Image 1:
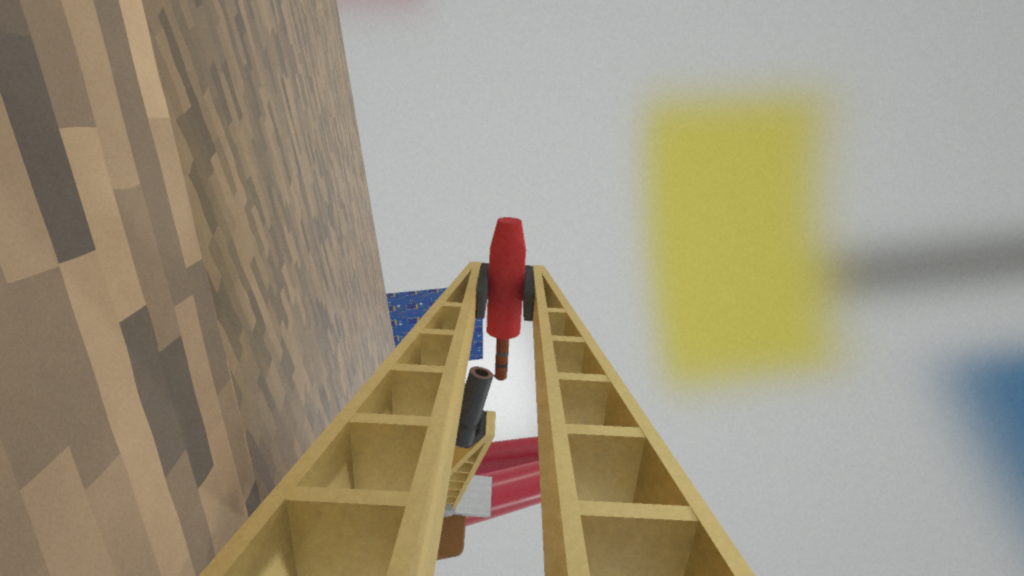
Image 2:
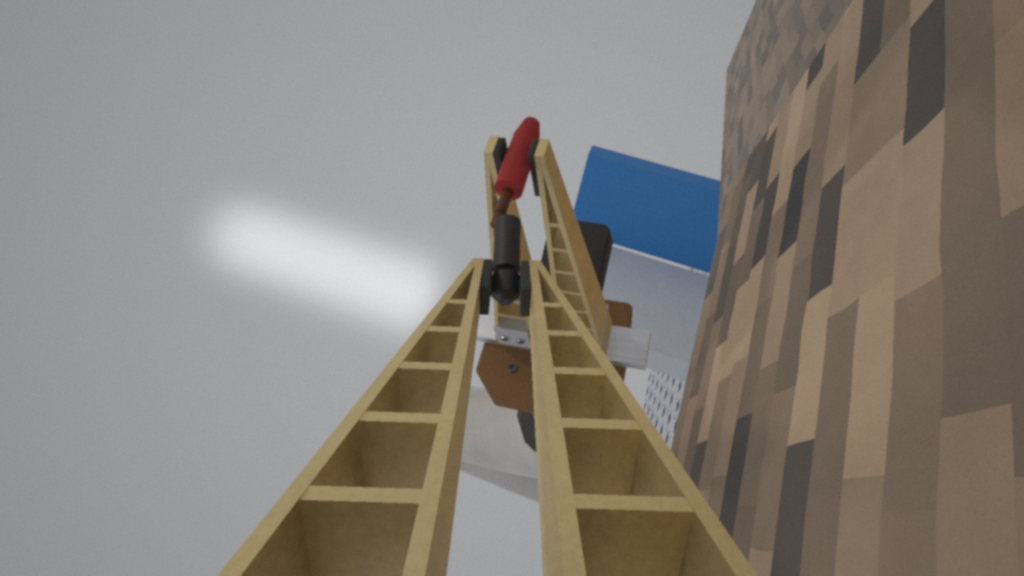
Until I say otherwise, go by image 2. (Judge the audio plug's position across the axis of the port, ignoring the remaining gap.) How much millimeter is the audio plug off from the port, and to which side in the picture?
3 mm to the left

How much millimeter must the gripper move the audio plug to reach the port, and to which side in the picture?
3 mm to the right

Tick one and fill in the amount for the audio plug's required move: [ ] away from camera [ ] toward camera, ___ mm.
Toward camera, 7 mm

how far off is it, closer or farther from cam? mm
farther, 7 mm

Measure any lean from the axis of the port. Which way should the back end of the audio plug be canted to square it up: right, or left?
It should be canted left.

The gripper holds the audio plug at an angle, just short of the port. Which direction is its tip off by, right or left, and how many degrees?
Left, 13 degrees

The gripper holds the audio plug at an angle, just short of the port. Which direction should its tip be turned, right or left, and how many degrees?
Right, 13 degrees
